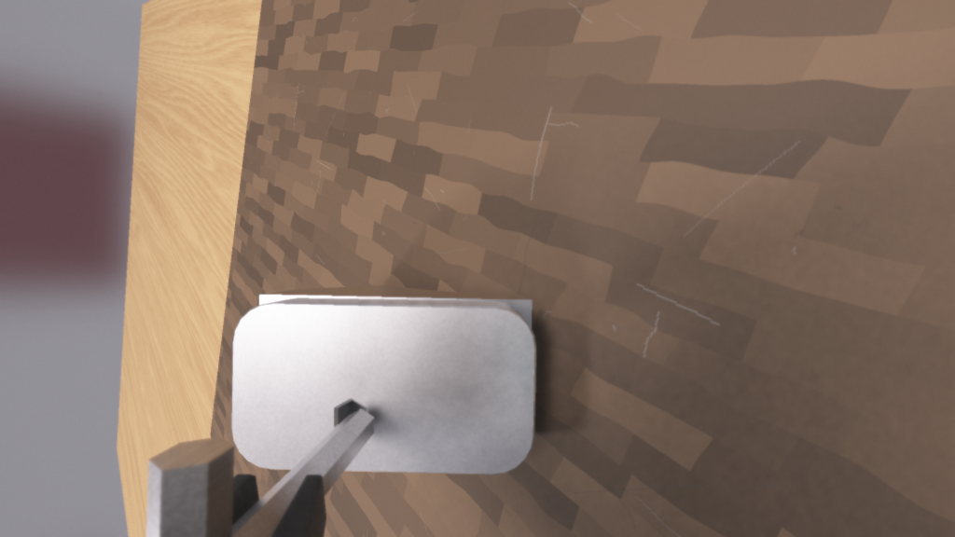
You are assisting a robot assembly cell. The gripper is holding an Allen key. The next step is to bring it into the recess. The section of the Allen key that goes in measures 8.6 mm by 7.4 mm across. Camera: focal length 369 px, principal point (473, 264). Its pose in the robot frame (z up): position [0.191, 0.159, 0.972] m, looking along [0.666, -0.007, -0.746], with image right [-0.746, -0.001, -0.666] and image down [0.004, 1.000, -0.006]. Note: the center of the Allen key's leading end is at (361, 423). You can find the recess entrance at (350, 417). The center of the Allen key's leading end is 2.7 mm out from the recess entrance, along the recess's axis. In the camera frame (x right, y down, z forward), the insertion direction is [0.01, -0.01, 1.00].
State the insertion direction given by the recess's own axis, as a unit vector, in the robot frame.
[0.66, -0.01, -0.75]

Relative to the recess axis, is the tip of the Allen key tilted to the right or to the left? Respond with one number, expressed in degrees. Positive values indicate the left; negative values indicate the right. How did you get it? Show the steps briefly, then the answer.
Tip at (361, 423)
30 mm back along its center line: (303, 487)
If it were straight, that would be at (312, 491)
The difference has a component of 9.8 px to the left
At about 5.14 px/mm, that's 9.8 / 5.14 = 1.9 mm
Its tail end leans asin(1.9 / 30) = 4° that way, so its tip points to the right
Final answer: -4

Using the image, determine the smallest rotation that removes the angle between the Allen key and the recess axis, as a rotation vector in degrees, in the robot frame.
[-1, -4, -1]

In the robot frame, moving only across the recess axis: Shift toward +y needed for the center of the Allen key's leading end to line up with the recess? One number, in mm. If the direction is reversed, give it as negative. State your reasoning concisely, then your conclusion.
Move to the right ≈ -3.9 mm, along [-0.75, 0.00, -0.66]
Move toward the bottom of the picture ≈ -0.5 mm, along [0.01, 1.00, -0.01]
y: -3.9 × 0.0 + -0.5 × 1.0 = -0.5 mm
Final answer: -0.5

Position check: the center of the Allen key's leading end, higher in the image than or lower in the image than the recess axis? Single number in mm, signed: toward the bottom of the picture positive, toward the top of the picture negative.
0.5

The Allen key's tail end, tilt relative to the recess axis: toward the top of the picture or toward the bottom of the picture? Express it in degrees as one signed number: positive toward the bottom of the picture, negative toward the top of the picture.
-1

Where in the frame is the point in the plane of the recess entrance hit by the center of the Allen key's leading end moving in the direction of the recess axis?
(364, 419)
